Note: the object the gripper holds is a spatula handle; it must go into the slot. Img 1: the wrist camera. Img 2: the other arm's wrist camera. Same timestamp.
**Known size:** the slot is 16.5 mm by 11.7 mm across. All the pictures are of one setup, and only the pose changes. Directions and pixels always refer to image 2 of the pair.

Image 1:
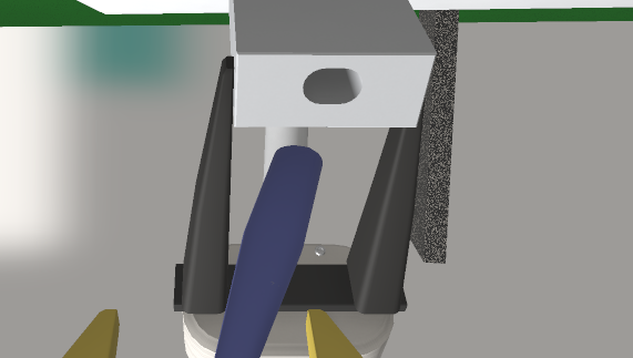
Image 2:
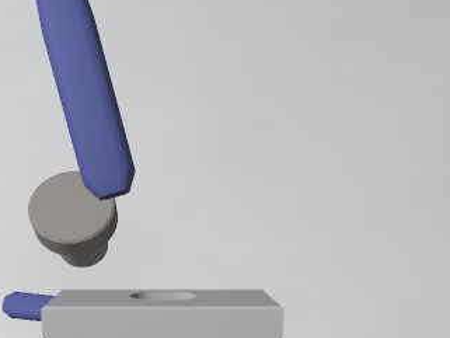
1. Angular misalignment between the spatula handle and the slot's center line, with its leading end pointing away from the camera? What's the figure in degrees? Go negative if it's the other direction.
-12
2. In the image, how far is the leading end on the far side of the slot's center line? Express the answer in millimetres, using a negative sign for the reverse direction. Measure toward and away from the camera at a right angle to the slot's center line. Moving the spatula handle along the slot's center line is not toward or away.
-4.2
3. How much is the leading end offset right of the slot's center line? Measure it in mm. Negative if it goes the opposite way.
-11.3
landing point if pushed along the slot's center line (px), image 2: [116, 299]

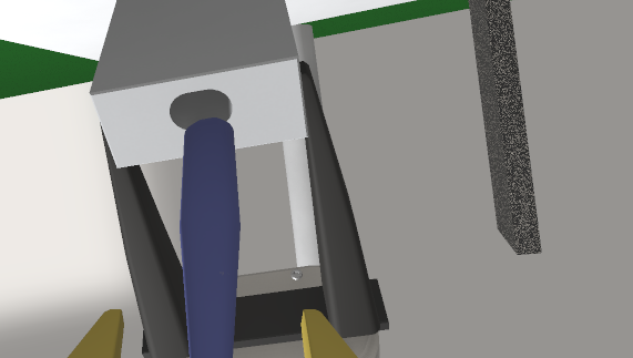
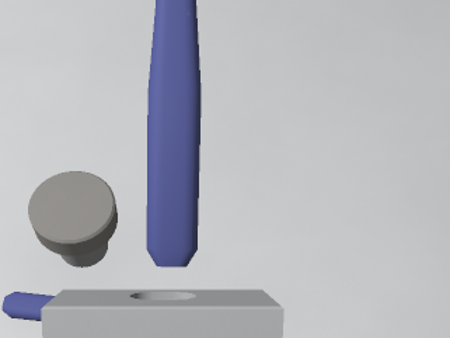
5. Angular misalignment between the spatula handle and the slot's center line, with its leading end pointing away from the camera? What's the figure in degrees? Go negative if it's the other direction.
-3
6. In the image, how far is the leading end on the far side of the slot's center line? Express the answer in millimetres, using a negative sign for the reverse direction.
-0.4
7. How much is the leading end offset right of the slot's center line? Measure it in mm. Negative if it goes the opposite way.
+2.0
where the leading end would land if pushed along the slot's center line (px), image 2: [171, 295]

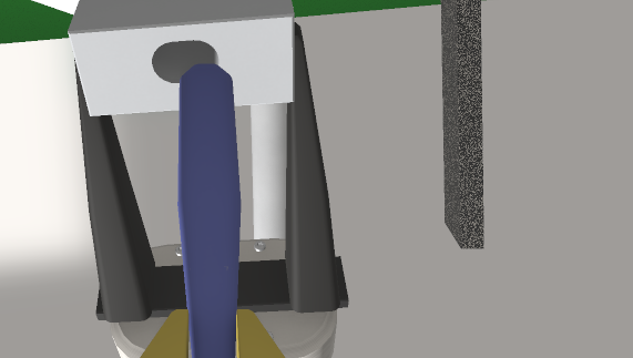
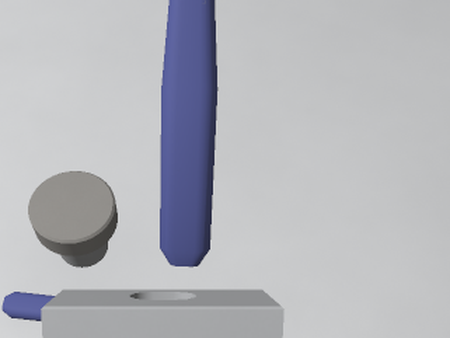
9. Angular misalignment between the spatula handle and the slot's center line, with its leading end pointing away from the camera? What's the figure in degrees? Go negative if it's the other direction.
+9
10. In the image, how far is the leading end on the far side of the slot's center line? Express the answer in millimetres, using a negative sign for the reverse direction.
+1.8
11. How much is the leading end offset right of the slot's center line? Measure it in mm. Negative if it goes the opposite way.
+5.2
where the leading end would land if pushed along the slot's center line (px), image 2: [184, 294]

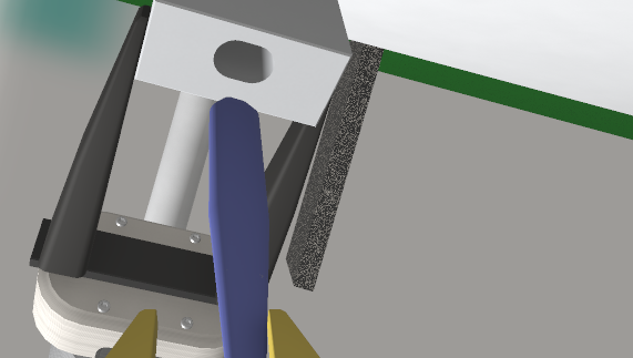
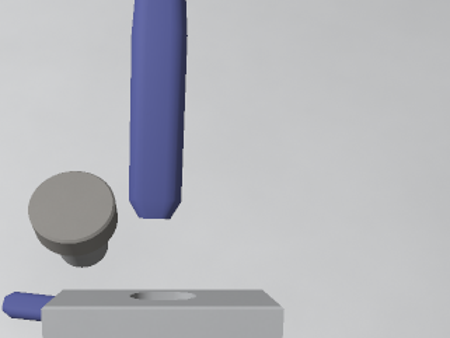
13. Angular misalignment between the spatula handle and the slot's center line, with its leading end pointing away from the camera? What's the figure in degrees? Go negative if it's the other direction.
-1
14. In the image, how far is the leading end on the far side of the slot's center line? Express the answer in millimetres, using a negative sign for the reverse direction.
-1.9
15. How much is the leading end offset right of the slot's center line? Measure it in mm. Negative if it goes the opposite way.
-2.1
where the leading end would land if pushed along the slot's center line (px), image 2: [154, 297]
